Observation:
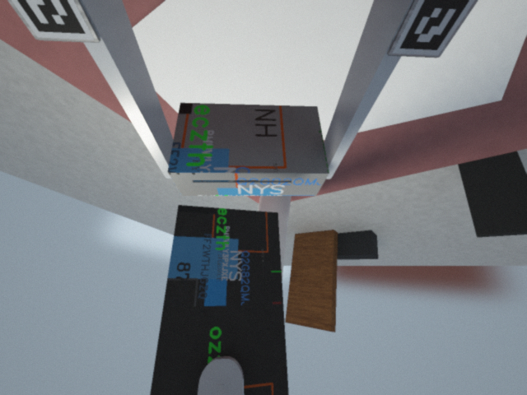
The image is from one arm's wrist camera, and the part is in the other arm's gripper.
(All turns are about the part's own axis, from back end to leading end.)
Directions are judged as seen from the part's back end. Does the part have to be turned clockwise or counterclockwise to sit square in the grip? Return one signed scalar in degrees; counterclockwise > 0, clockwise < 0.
+12

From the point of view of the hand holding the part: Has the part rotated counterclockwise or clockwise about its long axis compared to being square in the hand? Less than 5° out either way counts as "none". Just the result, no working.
clockwise

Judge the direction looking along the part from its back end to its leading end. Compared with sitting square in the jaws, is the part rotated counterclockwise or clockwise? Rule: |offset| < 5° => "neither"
clockwise

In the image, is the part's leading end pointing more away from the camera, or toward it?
away
